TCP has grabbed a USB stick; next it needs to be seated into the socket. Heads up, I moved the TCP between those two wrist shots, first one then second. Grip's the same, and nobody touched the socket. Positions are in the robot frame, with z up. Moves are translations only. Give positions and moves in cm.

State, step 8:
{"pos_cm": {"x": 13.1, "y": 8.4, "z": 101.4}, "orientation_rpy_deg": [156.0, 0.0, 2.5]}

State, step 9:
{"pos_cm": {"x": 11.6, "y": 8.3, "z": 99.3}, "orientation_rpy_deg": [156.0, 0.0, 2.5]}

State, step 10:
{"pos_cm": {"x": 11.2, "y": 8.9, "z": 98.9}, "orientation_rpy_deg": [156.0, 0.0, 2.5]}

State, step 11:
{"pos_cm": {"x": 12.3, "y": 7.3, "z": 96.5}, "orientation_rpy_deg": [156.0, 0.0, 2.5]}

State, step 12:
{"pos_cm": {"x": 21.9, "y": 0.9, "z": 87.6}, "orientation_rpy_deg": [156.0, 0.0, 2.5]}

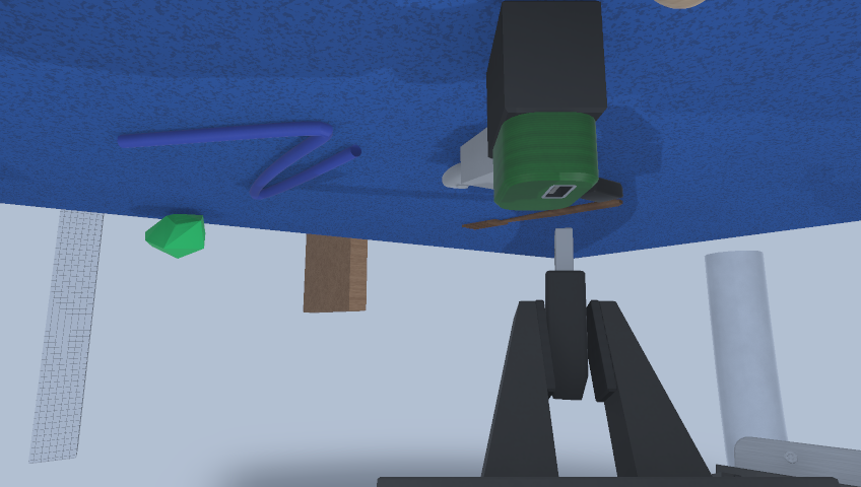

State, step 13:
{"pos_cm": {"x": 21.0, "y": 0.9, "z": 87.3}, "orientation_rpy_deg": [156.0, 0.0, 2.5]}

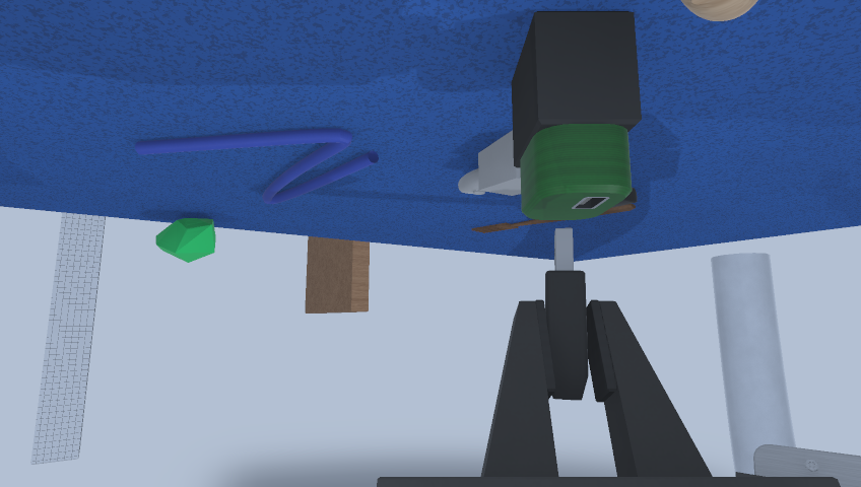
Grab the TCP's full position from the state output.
{"x": 21.0, "y": 0.9, "z": 87.3}
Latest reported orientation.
[156.0, 0.0, 2.5]
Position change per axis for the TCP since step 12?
{"x": -0.9, "y": 0.0, "z": -0.3}
